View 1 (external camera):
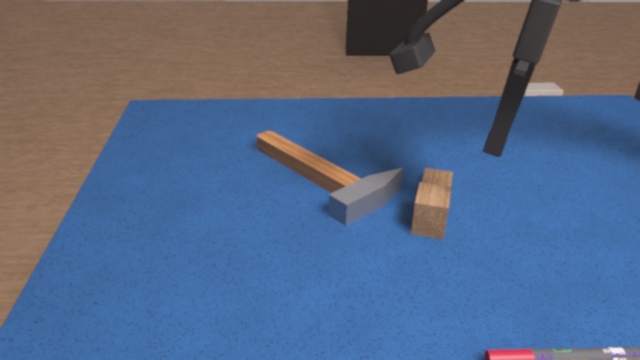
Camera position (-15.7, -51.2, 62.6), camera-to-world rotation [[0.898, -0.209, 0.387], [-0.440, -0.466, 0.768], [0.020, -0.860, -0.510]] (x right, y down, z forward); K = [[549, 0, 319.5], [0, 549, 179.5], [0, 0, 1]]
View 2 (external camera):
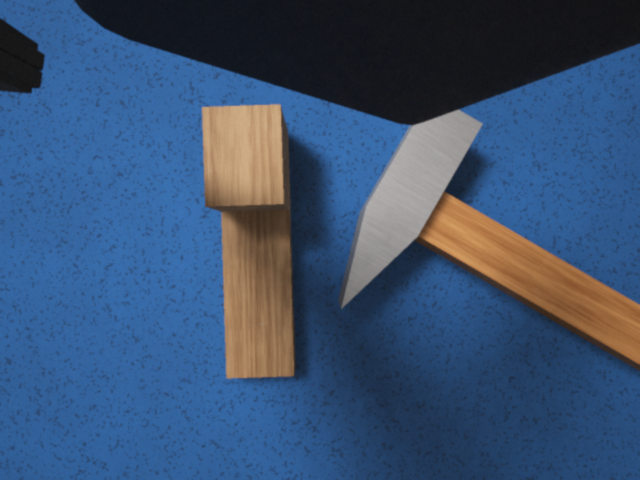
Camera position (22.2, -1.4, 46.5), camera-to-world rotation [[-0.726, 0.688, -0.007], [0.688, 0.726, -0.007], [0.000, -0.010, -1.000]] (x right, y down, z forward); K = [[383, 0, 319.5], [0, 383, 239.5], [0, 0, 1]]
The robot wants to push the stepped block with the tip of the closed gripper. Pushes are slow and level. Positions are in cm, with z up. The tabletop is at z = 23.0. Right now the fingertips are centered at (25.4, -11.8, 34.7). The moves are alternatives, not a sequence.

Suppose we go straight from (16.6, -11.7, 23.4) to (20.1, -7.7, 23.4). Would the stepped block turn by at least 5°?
No

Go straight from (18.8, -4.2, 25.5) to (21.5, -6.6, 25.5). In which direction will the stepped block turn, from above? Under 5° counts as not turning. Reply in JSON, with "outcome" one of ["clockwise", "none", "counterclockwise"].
{"outcome": "counterclockwise"}

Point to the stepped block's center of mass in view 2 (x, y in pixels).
(254, 214)
